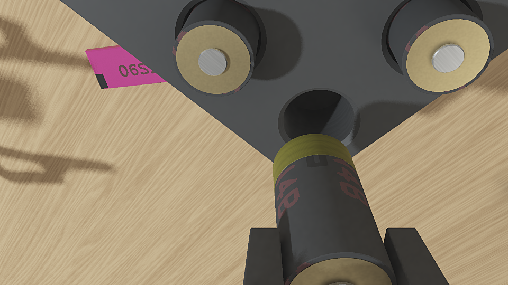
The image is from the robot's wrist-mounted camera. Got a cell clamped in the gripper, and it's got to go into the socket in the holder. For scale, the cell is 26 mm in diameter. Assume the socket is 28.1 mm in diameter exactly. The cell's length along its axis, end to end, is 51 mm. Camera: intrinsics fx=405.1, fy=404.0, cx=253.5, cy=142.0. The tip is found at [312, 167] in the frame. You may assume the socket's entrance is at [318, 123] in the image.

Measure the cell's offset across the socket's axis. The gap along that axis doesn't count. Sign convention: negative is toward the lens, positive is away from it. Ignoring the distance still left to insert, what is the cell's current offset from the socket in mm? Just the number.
-3.1
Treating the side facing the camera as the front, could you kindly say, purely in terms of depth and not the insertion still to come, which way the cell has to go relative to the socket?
Toward the back
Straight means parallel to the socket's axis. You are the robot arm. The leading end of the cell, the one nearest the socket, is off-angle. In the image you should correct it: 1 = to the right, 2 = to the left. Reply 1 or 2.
1
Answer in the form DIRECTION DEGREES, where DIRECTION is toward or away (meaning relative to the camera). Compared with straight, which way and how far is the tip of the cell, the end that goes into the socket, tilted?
away 5
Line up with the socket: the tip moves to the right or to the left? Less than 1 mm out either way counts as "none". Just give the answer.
Right
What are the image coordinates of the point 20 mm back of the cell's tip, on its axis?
[320, 206]
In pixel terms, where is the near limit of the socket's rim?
[316, 92]
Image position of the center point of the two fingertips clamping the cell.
[330, 249]
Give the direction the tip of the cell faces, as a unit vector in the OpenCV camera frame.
[0.00, -0.52, 0.85]
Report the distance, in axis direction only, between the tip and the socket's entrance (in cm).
2.96 cm
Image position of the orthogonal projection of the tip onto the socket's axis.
[324, 173]
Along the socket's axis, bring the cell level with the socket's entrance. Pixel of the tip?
[308, 118]
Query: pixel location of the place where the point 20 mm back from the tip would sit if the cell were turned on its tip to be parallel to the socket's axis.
[315, 211]
